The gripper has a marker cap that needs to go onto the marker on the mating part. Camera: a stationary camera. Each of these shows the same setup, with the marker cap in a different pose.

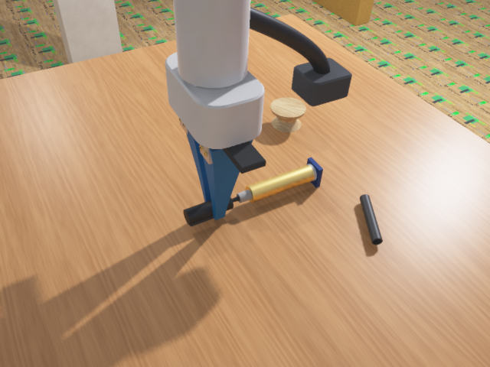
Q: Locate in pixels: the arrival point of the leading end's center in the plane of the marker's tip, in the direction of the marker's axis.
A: (231, 200)

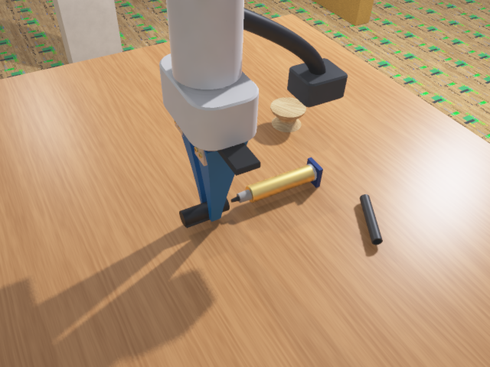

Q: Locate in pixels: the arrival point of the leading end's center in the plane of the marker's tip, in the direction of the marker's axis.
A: (231, 200)

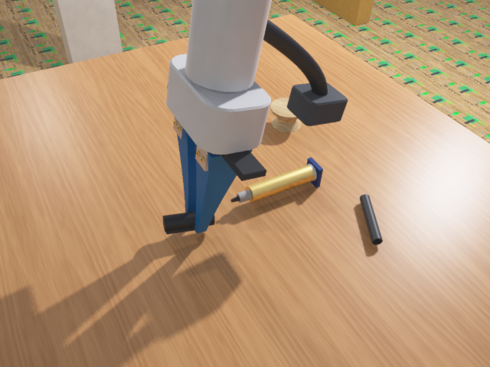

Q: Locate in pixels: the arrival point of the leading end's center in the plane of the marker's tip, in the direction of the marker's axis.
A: (237, 208)

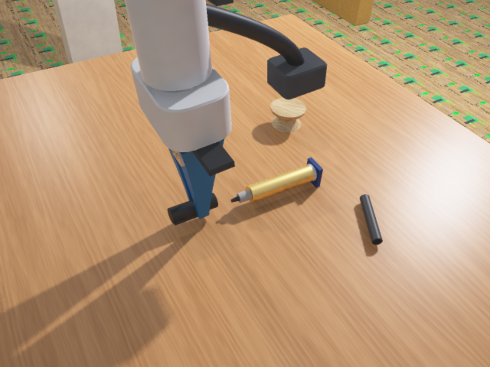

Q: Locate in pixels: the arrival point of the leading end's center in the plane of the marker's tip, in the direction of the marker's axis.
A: (228, 195)

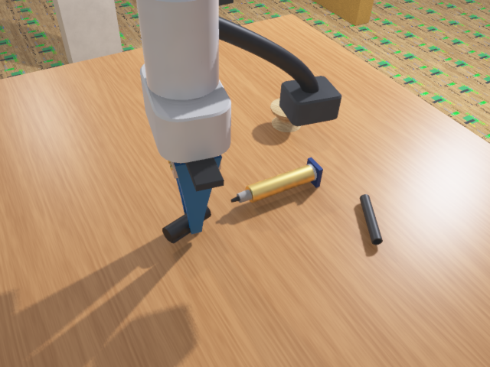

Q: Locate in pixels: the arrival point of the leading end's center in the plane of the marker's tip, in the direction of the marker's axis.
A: (231, 200)

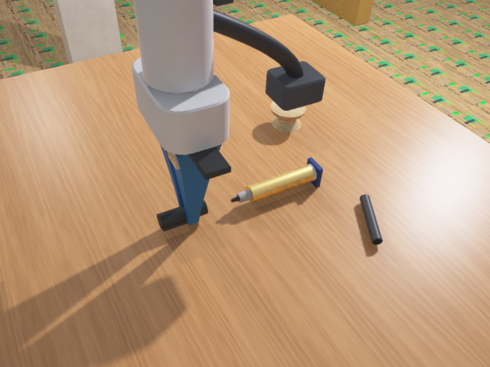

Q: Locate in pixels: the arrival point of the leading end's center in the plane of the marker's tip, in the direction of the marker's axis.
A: (229, 197)

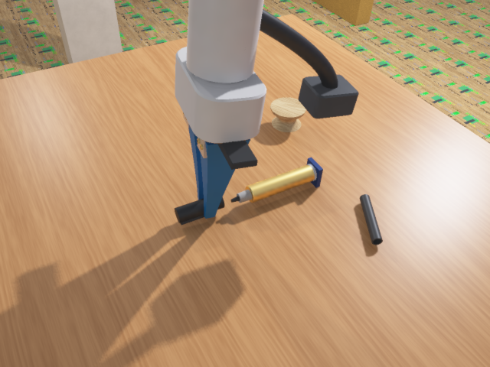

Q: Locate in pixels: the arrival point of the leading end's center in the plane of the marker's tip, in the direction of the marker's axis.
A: (229, 197)

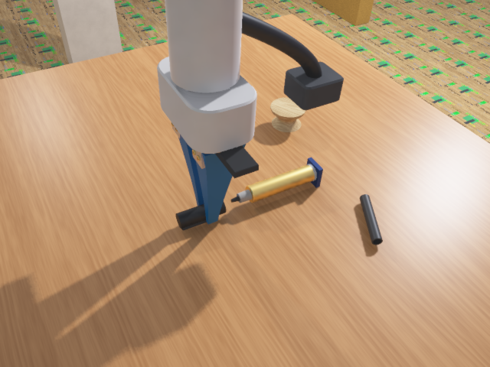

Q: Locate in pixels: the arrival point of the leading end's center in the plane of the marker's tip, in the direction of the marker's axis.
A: (231, 202)
